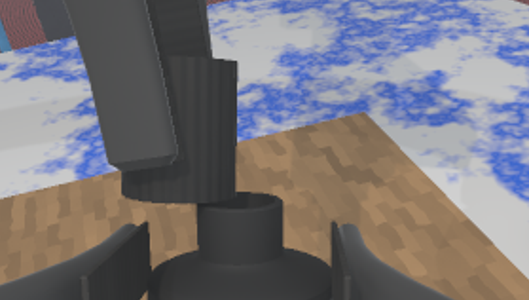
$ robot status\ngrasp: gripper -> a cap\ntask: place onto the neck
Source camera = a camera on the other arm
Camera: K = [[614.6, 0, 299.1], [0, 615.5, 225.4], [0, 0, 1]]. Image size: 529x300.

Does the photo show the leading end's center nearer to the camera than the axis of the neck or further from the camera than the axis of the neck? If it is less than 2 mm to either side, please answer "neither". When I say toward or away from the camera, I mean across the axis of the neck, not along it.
further

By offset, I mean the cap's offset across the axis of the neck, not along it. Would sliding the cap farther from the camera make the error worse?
Yes

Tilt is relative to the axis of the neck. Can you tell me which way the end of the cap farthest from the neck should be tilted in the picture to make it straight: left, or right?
Left

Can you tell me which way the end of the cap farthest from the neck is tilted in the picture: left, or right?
Right

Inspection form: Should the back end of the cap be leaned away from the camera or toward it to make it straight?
The back end should be leaned 3° toward the camera.

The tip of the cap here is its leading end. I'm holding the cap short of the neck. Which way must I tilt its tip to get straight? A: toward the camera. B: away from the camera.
B

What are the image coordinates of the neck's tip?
[239, 200]

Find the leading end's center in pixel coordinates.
[179, 194]

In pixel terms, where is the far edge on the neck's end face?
[237, 191]

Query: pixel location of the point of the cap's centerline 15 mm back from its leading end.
[179, 125]

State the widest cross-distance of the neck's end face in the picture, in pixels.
87 px

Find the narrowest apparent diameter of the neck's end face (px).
19 px

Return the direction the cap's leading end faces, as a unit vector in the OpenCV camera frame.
[-0.04, 0.98, 0.20]

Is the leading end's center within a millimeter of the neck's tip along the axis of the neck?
yes

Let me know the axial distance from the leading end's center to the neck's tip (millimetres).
0.9 mm

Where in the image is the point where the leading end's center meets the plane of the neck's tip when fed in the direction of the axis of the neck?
[180, 198]
